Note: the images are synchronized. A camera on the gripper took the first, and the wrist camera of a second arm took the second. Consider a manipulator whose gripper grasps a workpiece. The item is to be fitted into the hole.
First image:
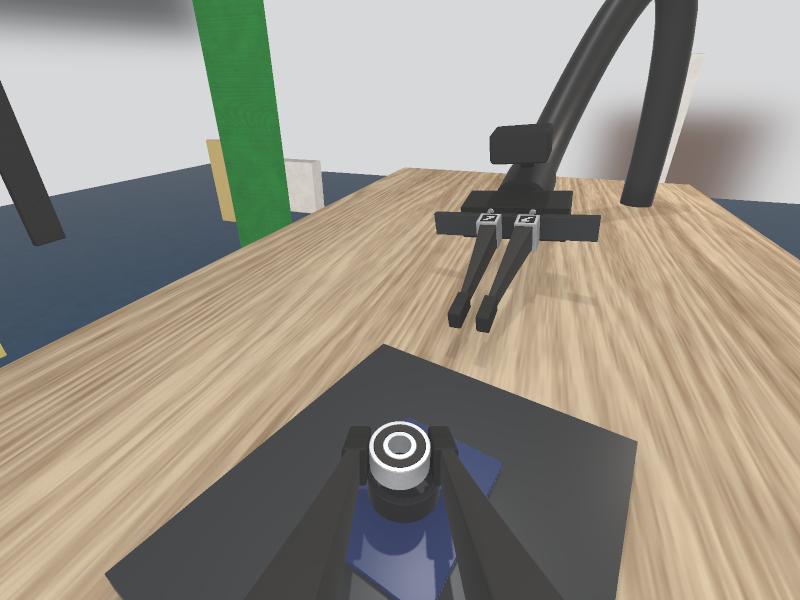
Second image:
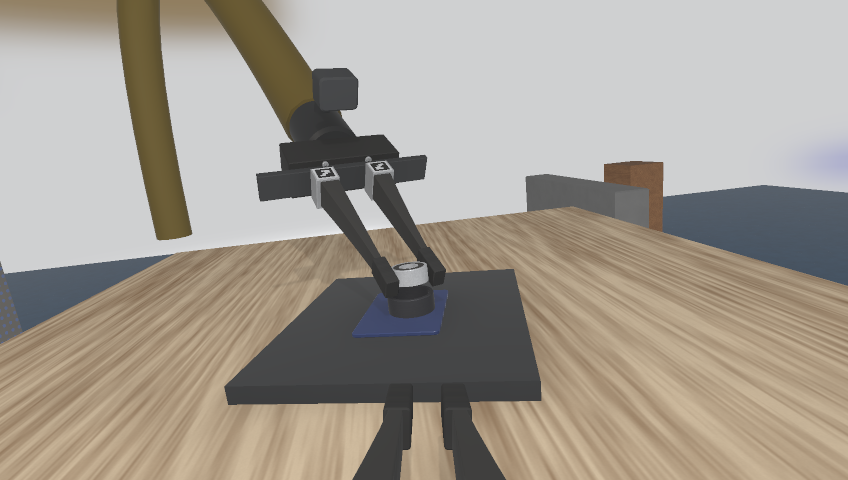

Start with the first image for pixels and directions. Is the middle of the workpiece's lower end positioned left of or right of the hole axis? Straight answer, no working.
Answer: left

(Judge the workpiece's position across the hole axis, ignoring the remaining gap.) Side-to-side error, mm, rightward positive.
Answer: -2 mm

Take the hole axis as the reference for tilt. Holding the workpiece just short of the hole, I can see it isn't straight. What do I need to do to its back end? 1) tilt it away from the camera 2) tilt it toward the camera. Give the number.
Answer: 1

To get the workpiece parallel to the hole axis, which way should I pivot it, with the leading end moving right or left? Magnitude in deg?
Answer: left, 0.2°

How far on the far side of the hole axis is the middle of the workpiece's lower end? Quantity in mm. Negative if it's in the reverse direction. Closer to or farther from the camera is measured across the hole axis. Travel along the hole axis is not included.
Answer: -2

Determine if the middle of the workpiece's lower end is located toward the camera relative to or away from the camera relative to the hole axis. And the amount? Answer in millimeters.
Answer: toward, 2 mm
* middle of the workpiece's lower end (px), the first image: (399, 462)
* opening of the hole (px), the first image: (403, 469)
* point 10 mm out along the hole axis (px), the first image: (404, 451)
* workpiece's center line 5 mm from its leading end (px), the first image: (399, 453)
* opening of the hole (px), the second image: (410, 292)
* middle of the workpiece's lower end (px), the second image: (410, 281)
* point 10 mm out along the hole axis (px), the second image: (408, 276)
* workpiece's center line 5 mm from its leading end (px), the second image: (409, 273)
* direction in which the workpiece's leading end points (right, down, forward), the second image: [0.11, 0.98, 0.18]
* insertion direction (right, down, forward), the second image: [0.10, 0.97, 0.21]
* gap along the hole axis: 6 mm
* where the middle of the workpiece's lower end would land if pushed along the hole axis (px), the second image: (411, 291)
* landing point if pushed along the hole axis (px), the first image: (399, 473)

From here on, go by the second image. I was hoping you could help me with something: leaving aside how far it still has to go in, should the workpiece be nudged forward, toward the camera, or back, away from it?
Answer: forward

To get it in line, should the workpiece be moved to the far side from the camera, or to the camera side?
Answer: To the camera side, 2 mm.

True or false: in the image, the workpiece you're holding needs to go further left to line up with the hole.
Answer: True
